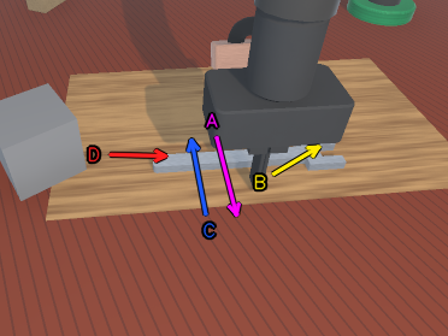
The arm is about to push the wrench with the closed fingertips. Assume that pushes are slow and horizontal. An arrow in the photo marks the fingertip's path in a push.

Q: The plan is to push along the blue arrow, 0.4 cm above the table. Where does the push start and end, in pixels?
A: From (205, 214) to (191, 140)

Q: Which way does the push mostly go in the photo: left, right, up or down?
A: up

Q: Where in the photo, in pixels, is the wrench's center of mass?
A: (255, 157)

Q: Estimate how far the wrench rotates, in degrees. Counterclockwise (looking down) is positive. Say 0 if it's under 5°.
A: -24
